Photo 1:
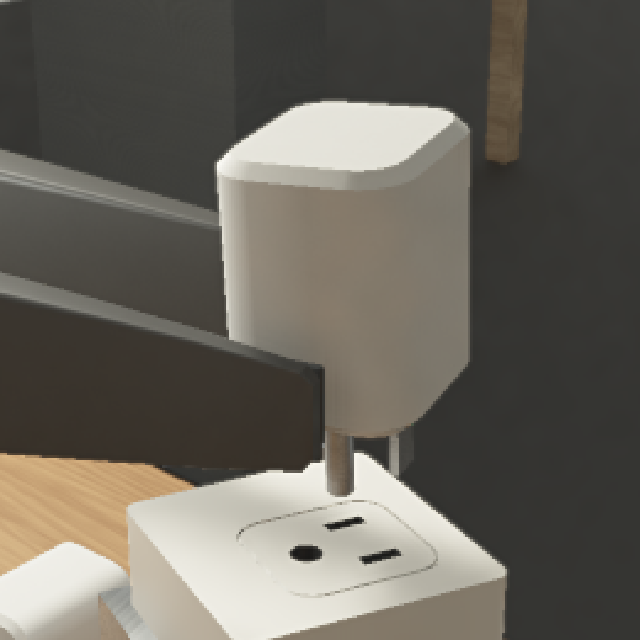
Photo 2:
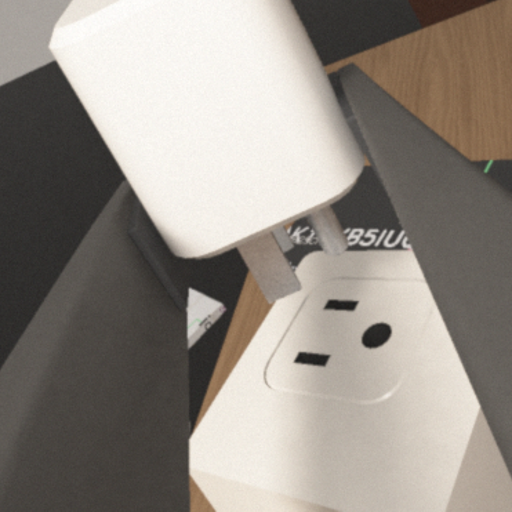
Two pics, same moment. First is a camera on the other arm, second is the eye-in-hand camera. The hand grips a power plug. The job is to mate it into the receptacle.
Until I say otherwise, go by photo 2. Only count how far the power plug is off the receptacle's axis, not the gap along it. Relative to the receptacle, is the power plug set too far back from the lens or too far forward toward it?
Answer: Too far back from the lens, 3.2 mm.
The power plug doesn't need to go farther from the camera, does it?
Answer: No, it doesn't.
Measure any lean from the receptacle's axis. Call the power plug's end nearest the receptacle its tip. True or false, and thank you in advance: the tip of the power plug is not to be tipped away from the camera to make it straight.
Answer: True
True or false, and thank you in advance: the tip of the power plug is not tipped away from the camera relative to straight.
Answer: False
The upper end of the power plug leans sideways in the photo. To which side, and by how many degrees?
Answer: Right, 2°
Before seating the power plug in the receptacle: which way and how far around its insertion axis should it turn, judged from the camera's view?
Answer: clockwise 37°
